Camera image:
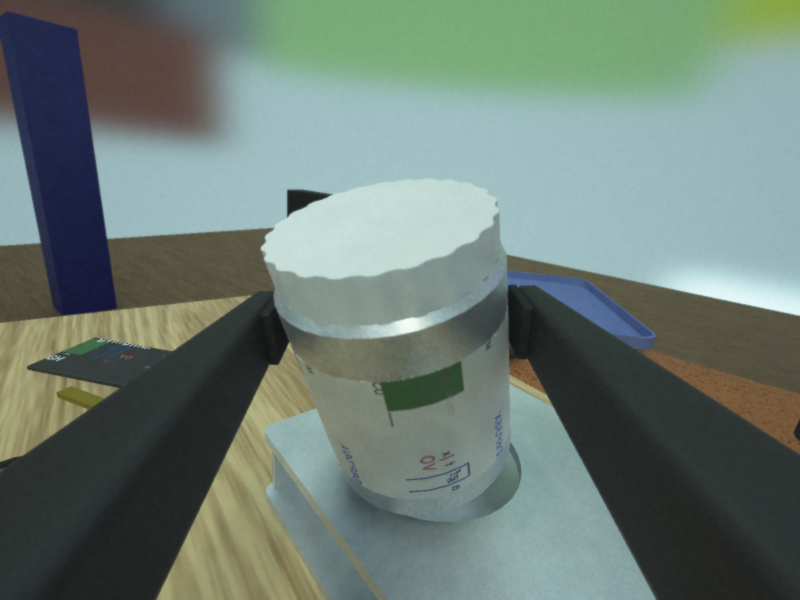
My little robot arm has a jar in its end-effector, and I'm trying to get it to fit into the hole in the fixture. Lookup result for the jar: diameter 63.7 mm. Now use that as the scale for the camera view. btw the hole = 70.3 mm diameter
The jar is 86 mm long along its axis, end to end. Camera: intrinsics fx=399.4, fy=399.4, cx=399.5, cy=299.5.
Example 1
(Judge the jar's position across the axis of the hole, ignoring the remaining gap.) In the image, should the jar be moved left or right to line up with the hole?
Right
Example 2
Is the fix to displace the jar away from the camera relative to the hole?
Yes
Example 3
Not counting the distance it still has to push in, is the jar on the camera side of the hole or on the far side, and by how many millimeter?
On the camera side, 8.4 mm.
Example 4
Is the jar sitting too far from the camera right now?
No
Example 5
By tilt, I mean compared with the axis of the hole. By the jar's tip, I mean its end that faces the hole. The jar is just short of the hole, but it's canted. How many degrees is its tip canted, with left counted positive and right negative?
-11.7°
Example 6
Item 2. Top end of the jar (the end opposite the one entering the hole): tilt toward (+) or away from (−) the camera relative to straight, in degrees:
17.0°
